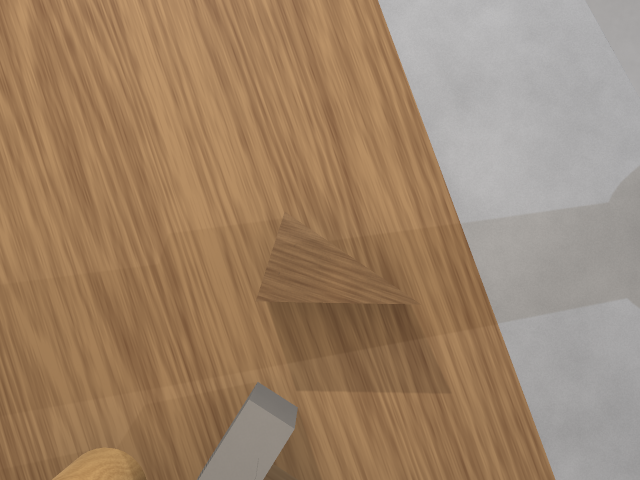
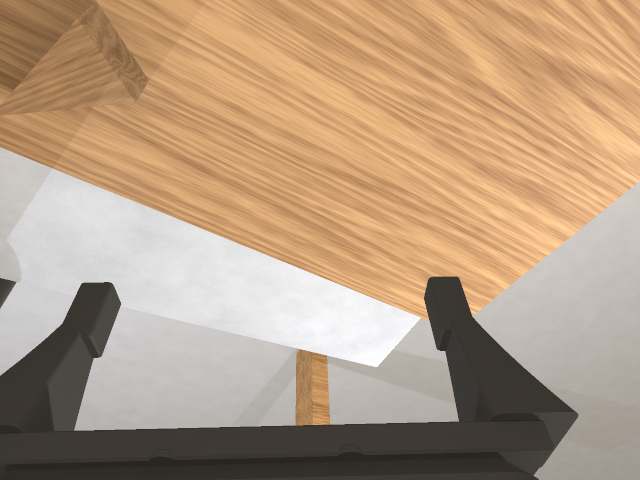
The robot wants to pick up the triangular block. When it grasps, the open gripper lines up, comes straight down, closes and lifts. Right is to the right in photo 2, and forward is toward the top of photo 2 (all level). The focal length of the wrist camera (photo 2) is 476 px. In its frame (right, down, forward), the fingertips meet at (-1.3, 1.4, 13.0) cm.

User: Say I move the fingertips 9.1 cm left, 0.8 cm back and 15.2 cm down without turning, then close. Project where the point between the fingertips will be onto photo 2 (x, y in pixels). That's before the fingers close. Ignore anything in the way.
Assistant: (112, 88)

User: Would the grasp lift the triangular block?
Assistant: No

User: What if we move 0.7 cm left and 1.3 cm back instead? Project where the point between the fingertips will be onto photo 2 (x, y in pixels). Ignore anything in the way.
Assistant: (250, 321)

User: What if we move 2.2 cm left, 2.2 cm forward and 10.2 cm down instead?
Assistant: (226, 67)

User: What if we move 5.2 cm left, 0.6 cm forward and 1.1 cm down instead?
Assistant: (89, 251)

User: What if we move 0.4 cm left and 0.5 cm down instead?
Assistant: (258, 277)
